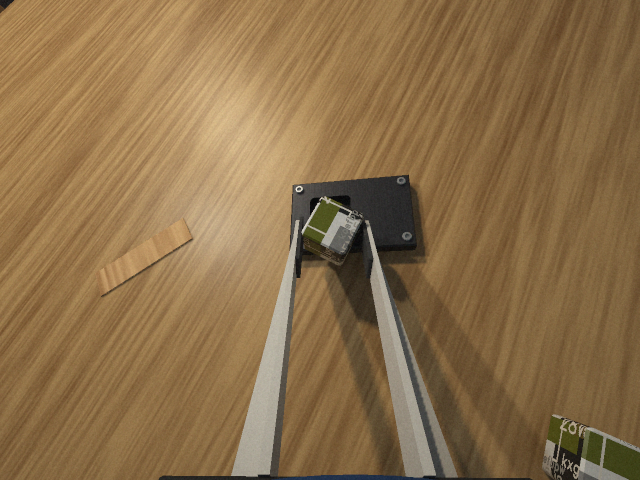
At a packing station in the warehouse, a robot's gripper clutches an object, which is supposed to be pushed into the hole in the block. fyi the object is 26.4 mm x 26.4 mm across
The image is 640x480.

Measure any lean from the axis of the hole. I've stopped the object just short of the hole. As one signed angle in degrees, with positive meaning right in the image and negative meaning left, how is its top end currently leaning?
9°

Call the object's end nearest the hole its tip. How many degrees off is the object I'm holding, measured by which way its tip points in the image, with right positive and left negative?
-9°

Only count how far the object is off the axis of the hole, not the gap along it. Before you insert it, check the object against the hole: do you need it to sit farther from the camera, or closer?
Farther

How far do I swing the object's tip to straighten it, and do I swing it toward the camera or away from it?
5°, toward the camera

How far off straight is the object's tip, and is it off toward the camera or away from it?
5°, away from the camera

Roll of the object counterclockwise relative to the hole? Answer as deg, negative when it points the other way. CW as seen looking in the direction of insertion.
-27

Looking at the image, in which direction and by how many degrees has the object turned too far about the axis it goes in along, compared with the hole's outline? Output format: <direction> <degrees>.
clockwise 27

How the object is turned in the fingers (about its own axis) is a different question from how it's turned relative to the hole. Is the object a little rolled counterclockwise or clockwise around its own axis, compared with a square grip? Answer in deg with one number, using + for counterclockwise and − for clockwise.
-27
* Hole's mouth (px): x=330, y=214
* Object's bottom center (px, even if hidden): x=331, y=239
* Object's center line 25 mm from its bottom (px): x=332, y=224
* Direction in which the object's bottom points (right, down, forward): [0.00, 0.32, 0.95]
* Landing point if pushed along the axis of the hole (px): x=331, y=241
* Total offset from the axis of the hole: 18.5 mm
